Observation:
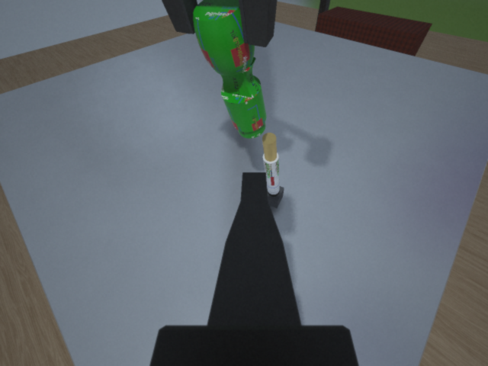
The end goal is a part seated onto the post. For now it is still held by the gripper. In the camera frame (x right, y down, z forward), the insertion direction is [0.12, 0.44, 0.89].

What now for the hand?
Tilt the part's back end 3.6° to the right, pivoting on its leading end. Move the part 14 mm to the right and 5 mm away from the viewer. Then push it straight on.
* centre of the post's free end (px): (269, 138)
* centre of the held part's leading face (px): (251, 127)
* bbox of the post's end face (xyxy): [262, 132, 276, 143]
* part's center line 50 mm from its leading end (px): (236, 75)
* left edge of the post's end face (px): (262, 139)
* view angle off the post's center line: 38.5°
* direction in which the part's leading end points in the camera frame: [0.18, 0.43, 0.88]
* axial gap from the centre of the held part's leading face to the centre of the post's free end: 24 mm
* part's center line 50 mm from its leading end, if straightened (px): (241, 74)
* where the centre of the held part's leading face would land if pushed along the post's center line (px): (255, 144)
